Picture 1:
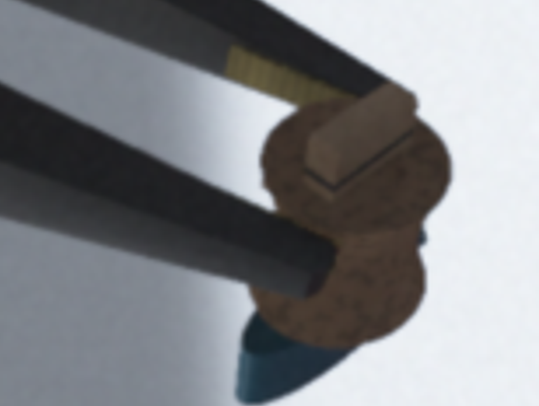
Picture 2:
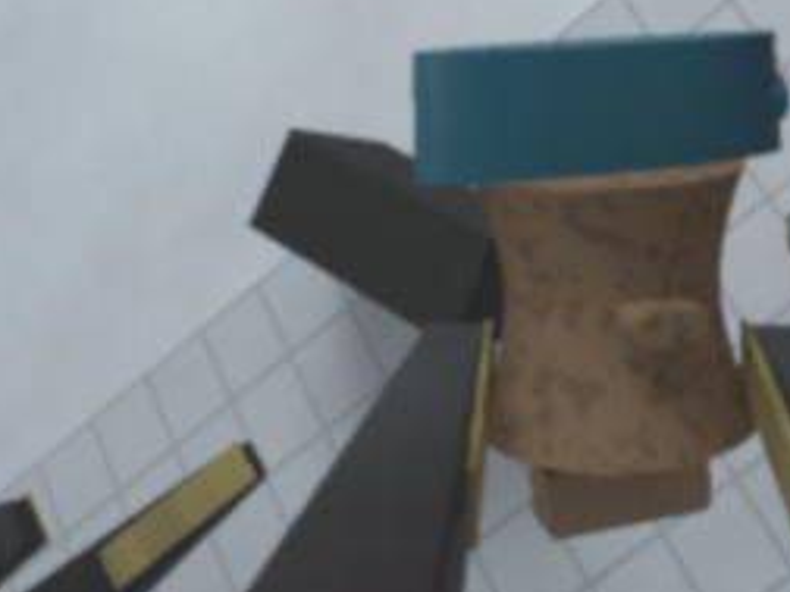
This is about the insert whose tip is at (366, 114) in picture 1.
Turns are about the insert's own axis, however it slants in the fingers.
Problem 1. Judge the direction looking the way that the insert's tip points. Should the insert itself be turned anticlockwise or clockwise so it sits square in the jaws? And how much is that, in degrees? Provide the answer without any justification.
Clockwise, 19 degrees
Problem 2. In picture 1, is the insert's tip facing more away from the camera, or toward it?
Toward
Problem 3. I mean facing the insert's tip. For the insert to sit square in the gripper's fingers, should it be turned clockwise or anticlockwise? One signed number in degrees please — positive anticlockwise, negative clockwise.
19
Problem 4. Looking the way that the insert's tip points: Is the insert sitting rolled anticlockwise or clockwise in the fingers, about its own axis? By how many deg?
Anticlockwise, 19 degrees
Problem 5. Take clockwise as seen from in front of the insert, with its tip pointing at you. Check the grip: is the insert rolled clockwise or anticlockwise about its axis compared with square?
Clockwise
